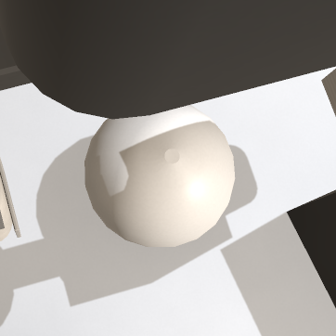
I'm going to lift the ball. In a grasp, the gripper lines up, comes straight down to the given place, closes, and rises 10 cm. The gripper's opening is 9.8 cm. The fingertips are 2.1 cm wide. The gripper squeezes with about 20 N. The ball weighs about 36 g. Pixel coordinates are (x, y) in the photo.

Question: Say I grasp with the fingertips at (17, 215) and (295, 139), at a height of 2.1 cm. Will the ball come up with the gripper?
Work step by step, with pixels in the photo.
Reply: Way in: clear.
The fingers overlap it by 2.8 cm from their tips.
Width at the pads: 4.8 cm
Once gripped, the pads press on it head-on.
Weight: about 36 g
Center of mass: (158, 172), 0.1 cm horizontally from the middle of where it's gripped
The pads can hold that.
Answer: Yes.
